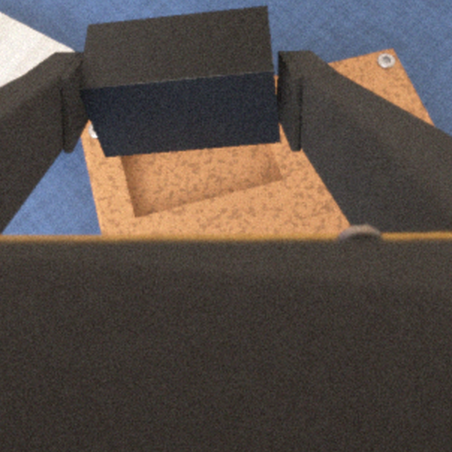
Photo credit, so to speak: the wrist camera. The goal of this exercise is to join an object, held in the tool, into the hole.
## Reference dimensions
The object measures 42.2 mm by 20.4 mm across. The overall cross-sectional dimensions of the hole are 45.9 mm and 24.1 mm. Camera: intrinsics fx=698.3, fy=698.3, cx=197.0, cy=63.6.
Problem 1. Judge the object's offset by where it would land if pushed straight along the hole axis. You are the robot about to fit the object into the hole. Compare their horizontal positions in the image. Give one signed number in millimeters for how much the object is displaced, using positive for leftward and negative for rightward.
+2 mm
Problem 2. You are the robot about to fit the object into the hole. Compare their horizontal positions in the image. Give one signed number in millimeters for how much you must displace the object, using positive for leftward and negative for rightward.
-2 mm
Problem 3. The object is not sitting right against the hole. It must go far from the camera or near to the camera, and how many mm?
Far from the camera, by 9 mm.
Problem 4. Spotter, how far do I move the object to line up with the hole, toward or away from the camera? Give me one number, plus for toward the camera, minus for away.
-9 mm
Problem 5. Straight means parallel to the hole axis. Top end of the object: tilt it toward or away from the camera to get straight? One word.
toward
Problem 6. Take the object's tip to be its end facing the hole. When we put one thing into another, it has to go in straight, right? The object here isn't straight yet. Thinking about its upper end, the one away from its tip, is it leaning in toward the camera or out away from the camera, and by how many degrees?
Out away from the camera, 9 degrees.
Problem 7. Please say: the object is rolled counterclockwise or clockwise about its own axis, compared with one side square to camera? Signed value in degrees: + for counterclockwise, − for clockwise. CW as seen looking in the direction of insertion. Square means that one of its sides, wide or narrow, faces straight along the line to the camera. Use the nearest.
-11
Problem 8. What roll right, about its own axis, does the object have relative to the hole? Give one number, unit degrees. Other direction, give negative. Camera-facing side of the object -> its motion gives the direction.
-15
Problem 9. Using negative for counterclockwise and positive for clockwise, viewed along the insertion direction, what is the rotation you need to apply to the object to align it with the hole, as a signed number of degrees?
-15°
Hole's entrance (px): (199, 163)
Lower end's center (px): (192, 117)
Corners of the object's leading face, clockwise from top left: (112, 94), (275, 78), (281, 143), (105, 158)
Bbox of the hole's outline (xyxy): [117, 113, 283, 218]
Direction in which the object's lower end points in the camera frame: [0.15, 0.68, 0.72]
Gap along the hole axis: 44 mm
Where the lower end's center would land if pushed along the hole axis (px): (192, 190)
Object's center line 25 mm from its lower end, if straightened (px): (192, 60)
